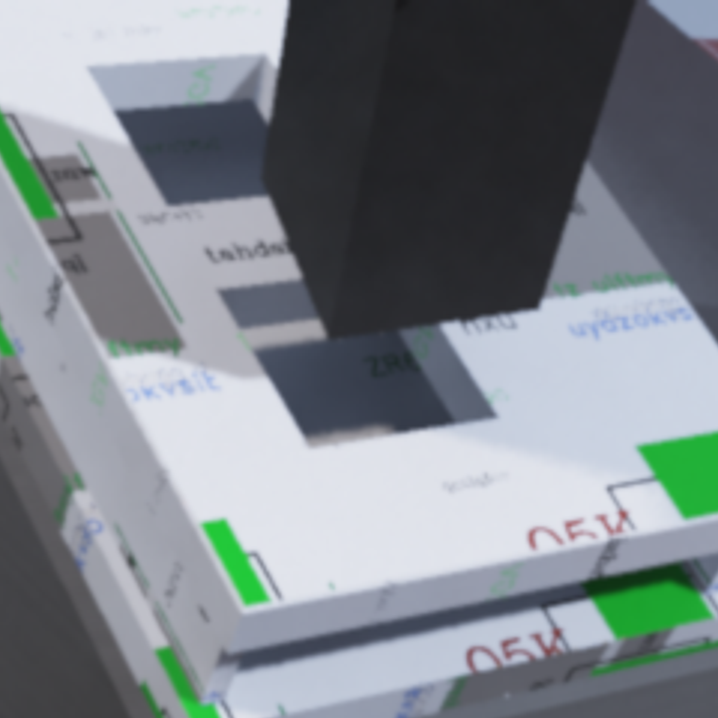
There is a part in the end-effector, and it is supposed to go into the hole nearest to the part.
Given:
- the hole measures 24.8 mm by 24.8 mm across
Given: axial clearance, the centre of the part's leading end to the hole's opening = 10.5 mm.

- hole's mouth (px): (357, 353)
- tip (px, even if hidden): (397, 249)
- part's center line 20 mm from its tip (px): (431, 102)
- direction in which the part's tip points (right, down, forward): [-0.13, 0.49, 0.86]
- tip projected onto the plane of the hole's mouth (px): (370, 321)
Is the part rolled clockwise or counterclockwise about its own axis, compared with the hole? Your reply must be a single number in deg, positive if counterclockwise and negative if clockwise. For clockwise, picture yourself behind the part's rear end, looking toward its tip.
-8
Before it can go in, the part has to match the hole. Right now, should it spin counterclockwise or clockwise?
counterclockwise
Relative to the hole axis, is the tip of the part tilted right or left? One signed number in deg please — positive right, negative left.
+6
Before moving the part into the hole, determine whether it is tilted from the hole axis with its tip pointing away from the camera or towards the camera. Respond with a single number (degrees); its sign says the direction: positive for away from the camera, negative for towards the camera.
+6
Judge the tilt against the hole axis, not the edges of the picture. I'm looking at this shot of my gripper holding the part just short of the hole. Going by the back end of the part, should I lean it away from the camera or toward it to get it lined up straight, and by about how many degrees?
Away from the camera, 6°
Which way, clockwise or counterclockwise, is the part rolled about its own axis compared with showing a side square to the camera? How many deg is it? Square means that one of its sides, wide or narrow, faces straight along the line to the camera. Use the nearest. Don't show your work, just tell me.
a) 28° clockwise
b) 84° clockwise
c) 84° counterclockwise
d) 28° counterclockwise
d
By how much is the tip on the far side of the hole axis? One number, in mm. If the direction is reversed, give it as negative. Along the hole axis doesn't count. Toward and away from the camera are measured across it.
+6.0
